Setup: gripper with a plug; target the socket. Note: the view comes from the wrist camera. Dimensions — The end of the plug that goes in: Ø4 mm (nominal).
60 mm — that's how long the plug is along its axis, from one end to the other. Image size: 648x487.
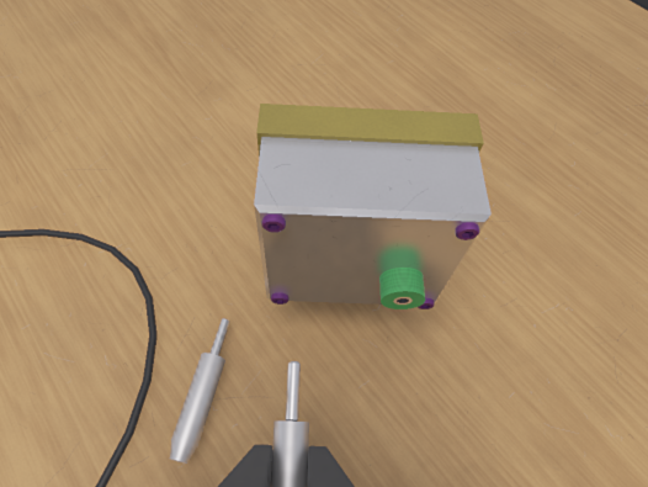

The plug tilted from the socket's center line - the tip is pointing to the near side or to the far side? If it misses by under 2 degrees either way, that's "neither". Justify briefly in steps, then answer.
If it were straight, the plug would be seen about 73° from end-on
It's seen about 82° from end-on
Its back end leans 82 - 73 = 9° to the far side, so its tip points to the near side
So: Near side
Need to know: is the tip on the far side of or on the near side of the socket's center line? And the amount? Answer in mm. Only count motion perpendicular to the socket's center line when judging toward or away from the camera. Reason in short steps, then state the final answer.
Tip at (294, 361), socket at (402, 300)
Gap along the axis ≈ 22.3 mm
Pushed straight in, it lands at (297, 298)
Its miss has a component of 3.2 px to the near side
Scale that way ≈ 1.22 px/mm
Offset = 3.2 / 1.22 = 2.6 mm
So: Near side, 2.6 mm
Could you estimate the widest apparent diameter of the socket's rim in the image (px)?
13 px
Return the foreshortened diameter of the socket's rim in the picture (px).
5 px
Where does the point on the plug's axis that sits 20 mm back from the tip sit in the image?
(291, 428)
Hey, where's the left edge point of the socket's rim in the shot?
(396, 300)
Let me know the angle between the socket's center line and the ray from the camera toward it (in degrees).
66 degrees
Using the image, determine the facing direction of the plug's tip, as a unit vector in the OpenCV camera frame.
[0.02, -0.93, 0.36]
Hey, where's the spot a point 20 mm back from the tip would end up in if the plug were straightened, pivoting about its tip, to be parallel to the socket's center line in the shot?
(291, 427)
